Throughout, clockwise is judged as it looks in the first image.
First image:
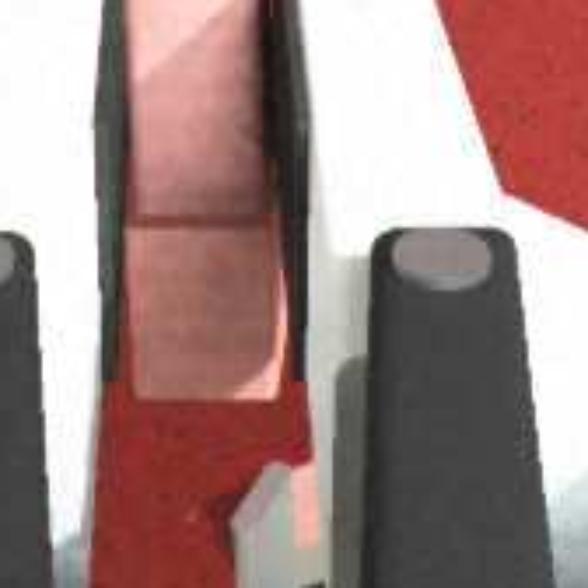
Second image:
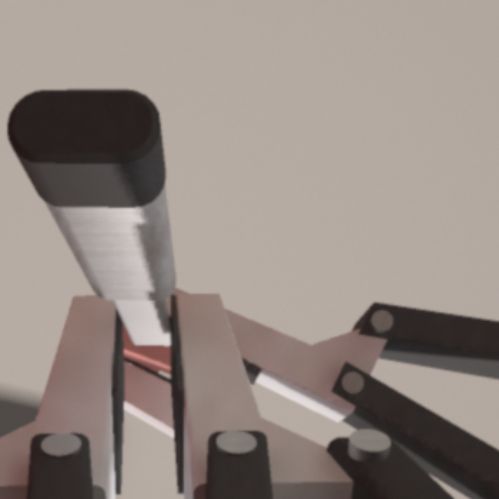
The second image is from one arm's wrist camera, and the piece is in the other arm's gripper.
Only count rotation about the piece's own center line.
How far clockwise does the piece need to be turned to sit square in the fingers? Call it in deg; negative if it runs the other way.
-7
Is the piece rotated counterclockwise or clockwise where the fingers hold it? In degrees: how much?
7 deg clockwise
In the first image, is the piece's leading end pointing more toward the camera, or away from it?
Away
